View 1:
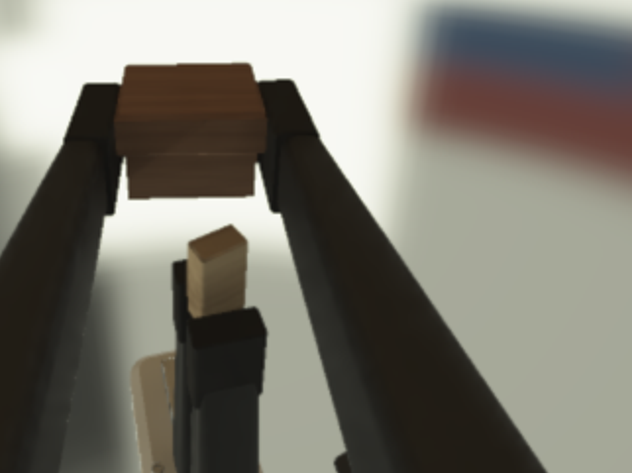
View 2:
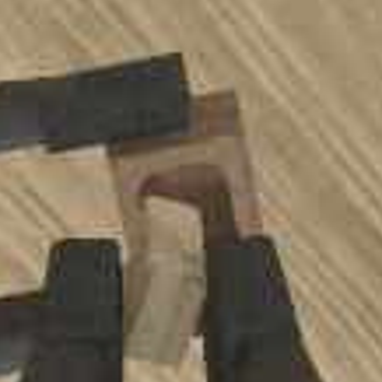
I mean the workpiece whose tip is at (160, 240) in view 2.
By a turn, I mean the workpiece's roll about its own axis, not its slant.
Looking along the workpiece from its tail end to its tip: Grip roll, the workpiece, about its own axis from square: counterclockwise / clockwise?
Clockwise
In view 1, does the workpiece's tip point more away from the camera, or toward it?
Toward
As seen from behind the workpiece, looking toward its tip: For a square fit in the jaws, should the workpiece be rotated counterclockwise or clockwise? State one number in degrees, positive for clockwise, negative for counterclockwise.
-17
